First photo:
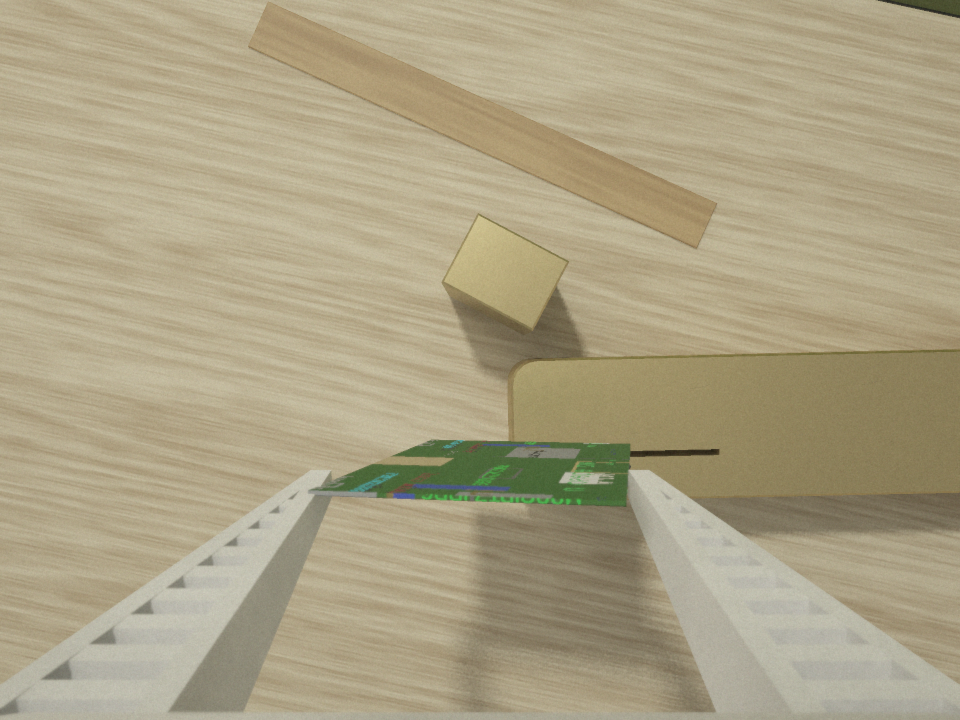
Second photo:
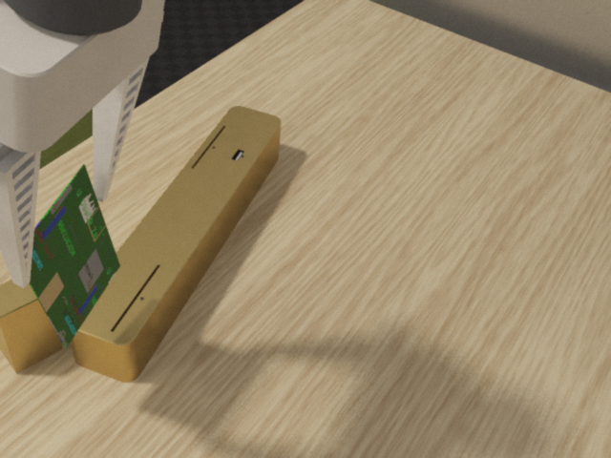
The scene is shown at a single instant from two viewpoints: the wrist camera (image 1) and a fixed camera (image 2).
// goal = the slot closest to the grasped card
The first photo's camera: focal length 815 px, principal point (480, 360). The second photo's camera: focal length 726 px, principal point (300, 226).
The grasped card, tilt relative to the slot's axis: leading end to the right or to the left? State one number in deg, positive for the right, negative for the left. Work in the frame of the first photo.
11
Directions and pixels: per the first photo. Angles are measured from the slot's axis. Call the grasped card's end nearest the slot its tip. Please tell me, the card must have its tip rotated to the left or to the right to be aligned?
To the left.
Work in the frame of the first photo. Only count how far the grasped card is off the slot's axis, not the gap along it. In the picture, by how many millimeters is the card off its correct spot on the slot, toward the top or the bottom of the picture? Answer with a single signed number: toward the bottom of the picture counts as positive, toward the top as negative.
-5.7 mm
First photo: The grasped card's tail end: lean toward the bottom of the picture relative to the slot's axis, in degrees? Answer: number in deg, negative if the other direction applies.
0
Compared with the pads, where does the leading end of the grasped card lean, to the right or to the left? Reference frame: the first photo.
right
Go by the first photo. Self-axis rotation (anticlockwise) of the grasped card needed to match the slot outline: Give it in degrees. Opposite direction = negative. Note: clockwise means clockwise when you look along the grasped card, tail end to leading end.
1
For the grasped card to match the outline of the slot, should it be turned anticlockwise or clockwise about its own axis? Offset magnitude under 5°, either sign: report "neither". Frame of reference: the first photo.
neither
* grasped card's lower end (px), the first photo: (528, 443)
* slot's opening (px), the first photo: (626, 454)
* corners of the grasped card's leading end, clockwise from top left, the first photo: (436, 439), (625, 443), (625, 446), (436, 442)
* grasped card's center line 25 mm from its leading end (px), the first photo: (515, 454)
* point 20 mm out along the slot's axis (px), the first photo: (639, 463)
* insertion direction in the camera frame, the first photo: [0.00, -0.01, 1.00]
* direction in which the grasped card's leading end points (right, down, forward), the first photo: [0.19, -0.01, 0.98]
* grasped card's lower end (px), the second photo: (93, 305)
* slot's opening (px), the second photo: (136, 296)
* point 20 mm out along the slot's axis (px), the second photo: (133, 273)
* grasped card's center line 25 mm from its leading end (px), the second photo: (83, 280)
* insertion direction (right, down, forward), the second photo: [-0.08, 0.71, 0.70]
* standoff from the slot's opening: 22.6 mm
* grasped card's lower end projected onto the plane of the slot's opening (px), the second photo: (98, 331)
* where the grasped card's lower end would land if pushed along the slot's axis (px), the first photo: (524, 434)
